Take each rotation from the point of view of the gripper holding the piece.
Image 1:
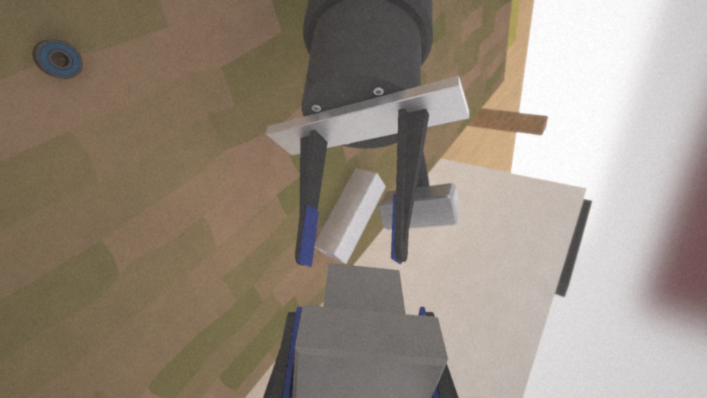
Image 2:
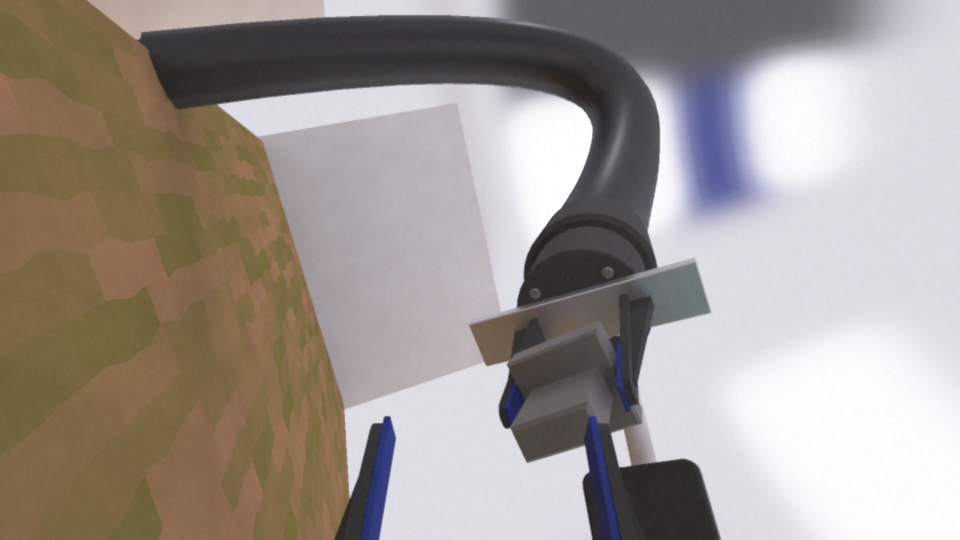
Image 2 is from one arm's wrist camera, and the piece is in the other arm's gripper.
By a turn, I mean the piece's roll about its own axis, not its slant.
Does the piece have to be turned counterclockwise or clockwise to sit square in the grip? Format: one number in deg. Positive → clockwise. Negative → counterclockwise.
-8

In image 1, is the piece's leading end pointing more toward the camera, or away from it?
Away

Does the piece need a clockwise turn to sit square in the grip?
No
